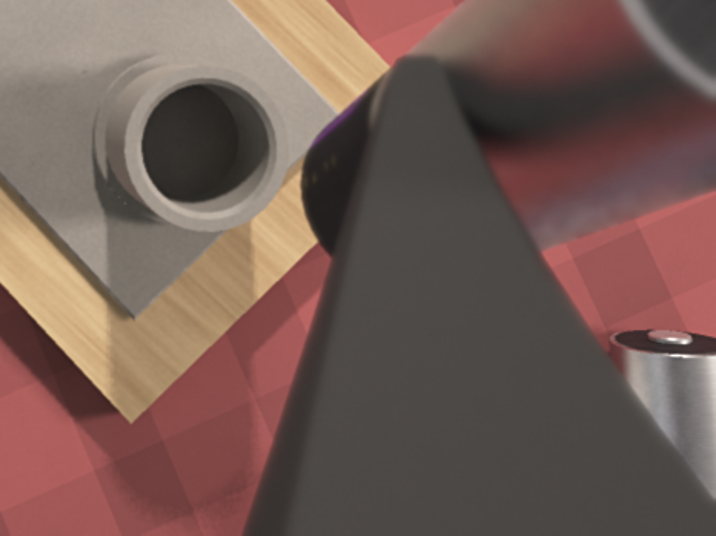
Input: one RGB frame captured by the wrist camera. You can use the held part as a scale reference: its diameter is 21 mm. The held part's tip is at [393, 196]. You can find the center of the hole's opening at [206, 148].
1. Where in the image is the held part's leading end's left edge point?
[300, 197]

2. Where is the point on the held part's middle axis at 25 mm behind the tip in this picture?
[482, 143]

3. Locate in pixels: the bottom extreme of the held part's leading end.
[407, 292]

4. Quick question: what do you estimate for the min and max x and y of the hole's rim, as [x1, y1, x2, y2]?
[142, 84, 270, 213]

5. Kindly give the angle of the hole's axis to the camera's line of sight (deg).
13.6

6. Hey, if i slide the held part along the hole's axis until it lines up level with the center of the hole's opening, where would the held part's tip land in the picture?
[227, 146]

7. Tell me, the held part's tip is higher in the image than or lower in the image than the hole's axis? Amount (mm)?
0.4 mm higher

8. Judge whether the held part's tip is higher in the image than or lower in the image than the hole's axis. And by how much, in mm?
0.4 mm higher

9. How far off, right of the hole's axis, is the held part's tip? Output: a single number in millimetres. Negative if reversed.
3.7

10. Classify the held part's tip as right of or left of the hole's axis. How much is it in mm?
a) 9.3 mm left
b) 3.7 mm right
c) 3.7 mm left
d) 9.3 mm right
b

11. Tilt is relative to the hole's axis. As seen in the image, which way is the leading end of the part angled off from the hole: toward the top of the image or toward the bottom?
bottom

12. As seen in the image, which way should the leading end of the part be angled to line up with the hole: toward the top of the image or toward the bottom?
top

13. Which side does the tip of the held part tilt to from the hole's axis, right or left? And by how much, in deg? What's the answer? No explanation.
1.4 degrees right

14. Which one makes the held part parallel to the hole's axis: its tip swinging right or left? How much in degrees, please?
1.4 degrees left

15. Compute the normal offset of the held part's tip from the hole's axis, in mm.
3.7
